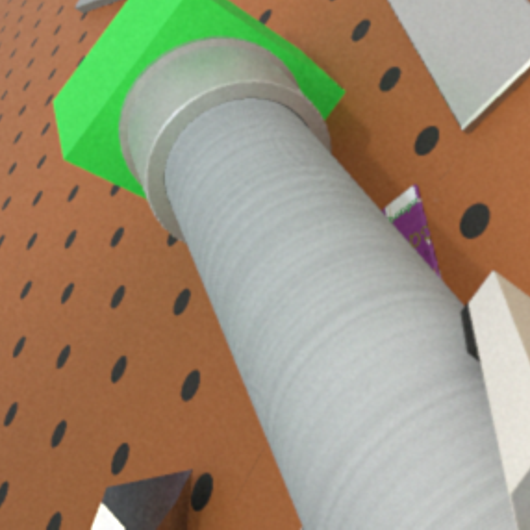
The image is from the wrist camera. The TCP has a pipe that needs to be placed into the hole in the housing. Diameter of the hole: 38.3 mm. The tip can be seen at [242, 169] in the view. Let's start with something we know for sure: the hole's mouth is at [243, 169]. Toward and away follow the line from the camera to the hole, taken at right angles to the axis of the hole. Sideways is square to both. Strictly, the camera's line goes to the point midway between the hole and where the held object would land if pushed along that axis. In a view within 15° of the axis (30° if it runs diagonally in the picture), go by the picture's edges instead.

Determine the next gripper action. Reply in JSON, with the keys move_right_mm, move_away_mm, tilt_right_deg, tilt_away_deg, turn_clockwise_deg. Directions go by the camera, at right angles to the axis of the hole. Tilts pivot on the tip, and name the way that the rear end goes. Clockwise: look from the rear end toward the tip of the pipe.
{"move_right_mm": 0.2, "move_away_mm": 0.3, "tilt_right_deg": 0, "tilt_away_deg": 0, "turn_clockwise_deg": 0}
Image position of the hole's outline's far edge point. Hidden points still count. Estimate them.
[277, 223]
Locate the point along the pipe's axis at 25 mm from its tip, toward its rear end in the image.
[272, 217]
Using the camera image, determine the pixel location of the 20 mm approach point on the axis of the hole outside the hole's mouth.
[267, 207]
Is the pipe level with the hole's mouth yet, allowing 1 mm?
Yes
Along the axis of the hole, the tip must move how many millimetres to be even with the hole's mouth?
0.2 mm
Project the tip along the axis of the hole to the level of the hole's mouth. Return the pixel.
[242, 168]
